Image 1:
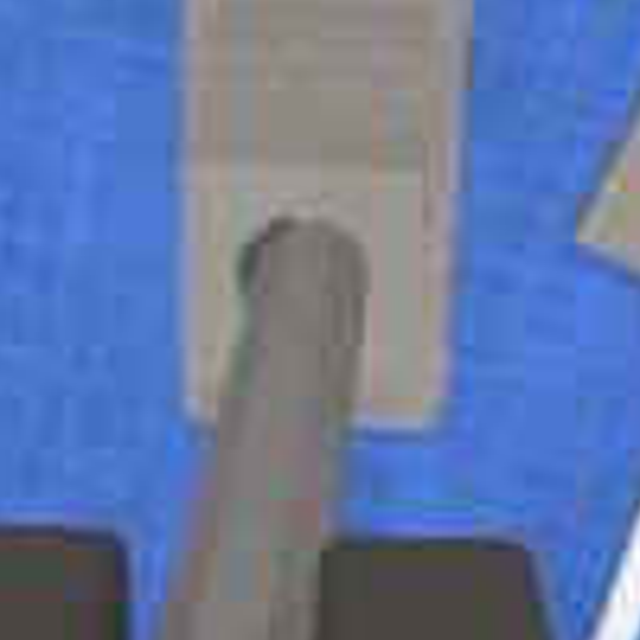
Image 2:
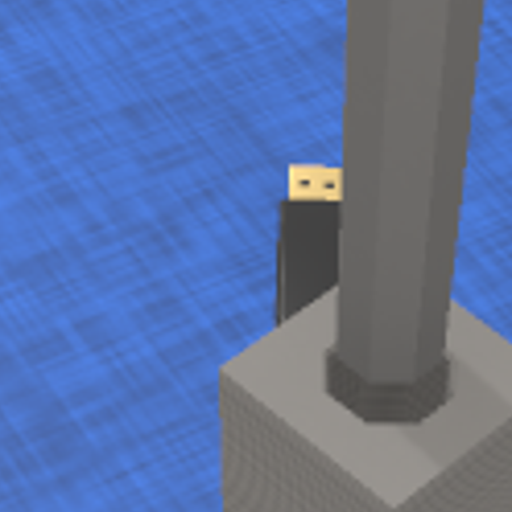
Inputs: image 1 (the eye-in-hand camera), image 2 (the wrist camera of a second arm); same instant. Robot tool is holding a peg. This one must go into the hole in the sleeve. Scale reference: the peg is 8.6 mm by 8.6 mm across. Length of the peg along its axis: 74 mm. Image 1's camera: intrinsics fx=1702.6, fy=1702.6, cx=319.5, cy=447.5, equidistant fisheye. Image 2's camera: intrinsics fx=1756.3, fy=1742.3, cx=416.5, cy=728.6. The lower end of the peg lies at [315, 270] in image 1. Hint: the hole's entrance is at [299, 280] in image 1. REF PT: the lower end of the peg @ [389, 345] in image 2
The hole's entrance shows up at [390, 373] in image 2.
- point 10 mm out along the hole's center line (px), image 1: [293, 327]
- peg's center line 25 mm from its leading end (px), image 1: [288, 404]
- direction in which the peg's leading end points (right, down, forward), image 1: [0.07, -0.47, 0.88]
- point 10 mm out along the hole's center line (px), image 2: [398, 285]
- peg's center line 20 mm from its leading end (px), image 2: [403, 159]
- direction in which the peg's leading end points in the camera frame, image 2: [-0.06, 0.47, 0.88]
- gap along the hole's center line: 1.2 mm
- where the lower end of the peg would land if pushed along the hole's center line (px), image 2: [388, 355]
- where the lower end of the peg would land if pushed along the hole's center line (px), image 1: [315, 264]
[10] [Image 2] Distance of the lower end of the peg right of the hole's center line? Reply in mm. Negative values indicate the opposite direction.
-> -0.3
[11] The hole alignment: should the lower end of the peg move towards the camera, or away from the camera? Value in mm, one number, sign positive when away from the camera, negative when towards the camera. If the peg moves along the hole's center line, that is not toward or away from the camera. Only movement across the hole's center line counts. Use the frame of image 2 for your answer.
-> -1.9
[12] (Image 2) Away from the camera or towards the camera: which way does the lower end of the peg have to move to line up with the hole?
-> towards
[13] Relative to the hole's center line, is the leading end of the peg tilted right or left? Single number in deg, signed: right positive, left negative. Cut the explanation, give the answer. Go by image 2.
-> +1
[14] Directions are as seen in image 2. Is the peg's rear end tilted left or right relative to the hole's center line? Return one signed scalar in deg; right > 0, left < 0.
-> -1
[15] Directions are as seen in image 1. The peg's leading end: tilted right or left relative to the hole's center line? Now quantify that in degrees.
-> 2° right
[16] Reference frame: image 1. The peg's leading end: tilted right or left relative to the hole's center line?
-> right
